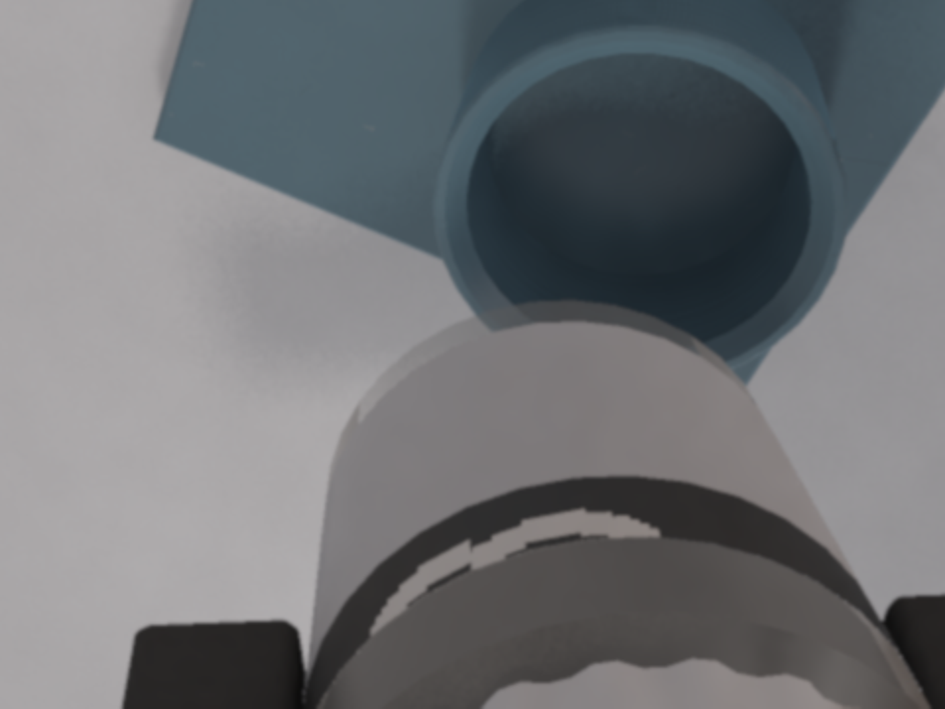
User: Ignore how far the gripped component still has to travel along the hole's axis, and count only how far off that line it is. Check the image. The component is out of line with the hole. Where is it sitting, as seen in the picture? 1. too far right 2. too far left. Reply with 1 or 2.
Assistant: 2
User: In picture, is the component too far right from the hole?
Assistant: No
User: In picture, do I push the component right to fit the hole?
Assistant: Yes
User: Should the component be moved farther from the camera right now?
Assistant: No
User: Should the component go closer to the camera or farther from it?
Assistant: Closer
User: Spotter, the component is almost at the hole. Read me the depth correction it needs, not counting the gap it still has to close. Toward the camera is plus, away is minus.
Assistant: +2.0 mm
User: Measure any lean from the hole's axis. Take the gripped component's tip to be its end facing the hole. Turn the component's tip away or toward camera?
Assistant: toward
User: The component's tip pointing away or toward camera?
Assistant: away
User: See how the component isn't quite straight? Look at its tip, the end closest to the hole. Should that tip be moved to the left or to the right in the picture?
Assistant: Right
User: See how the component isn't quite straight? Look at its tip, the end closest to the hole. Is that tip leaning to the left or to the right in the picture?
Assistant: Left
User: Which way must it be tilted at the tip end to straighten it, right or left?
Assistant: right
